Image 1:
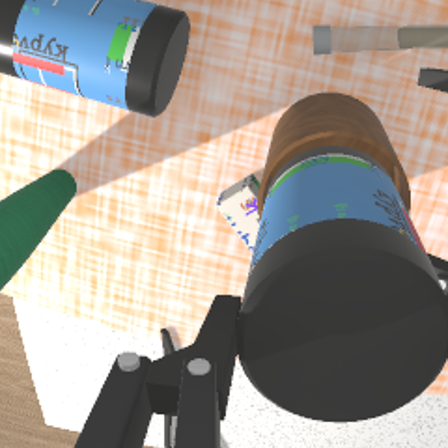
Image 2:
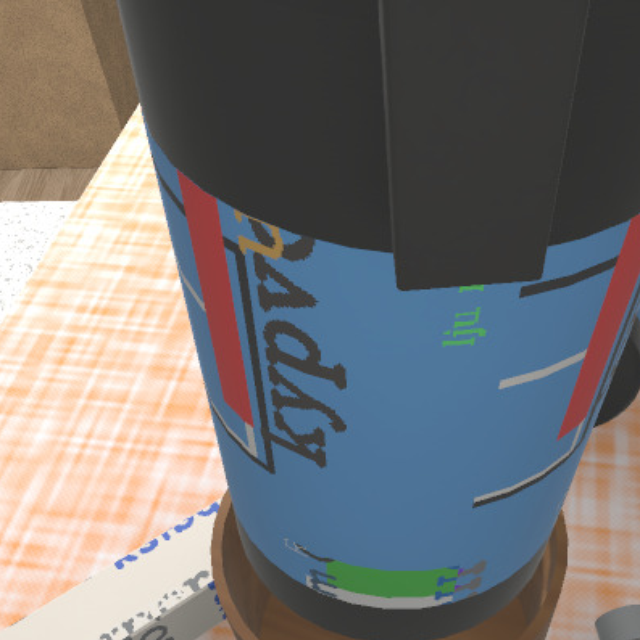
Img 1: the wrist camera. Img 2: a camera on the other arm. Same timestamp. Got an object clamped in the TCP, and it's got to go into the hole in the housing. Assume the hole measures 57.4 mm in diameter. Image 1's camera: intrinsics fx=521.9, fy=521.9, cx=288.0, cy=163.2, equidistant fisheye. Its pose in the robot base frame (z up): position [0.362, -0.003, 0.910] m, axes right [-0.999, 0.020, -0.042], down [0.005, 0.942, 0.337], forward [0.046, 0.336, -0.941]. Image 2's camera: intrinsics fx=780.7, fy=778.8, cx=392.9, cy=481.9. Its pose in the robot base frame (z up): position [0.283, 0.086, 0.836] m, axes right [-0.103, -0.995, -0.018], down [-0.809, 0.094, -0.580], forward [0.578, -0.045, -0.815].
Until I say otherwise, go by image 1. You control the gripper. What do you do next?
Tilt the object's back end 3 deg to the far side, pivoting on its leading end. Then slide it straight in.
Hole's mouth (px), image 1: (334, 205)
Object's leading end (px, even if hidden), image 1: (331, 209)
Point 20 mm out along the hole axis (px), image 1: (336, 228)
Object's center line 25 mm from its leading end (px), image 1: (334, 236)
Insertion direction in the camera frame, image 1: [0.04, -0.34, 0.94]
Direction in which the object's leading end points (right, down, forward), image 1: [0.04, -0.28, 0.96]
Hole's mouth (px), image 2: (388, 530)
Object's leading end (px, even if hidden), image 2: (393, 505)
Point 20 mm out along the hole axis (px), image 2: (385, 460)
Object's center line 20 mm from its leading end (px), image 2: (399, 429)
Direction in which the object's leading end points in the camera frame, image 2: [-0.04, 0.58, 0.81]
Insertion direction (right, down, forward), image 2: [0.02, 0.58, 0.81]
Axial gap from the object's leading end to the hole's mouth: 5.6 mm
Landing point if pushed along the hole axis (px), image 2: (394, 523)
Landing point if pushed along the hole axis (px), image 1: (331, 203)
